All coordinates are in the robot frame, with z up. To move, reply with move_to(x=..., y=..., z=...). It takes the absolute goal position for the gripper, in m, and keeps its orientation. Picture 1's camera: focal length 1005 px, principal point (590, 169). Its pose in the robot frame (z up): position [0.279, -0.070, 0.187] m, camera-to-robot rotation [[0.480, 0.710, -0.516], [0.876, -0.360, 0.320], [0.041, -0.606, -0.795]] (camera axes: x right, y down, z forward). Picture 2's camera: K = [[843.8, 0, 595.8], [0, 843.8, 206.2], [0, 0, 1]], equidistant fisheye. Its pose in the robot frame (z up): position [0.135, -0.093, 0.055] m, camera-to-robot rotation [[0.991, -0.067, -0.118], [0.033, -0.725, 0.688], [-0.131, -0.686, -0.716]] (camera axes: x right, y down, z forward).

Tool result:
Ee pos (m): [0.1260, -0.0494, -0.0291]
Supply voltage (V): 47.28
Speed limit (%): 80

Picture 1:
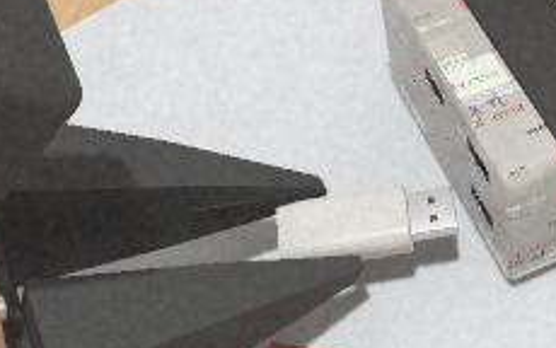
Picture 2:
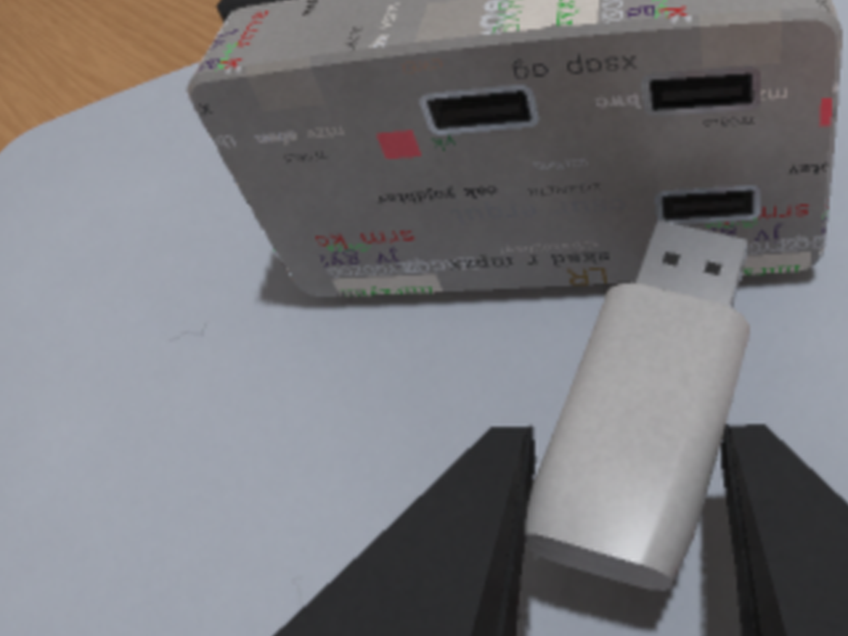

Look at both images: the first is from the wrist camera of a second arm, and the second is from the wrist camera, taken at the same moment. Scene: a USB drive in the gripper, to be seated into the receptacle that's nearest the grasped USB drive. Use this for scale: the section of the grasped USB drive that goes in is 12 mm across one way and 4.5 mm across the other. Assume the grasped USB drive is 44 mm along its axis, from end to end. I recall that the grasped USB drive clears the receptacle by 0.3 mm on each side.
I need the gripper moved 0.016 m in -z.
move_to(x=0.1260, y=-0.0494, z=-0.0451)
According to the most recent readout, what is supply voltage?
47.28 V
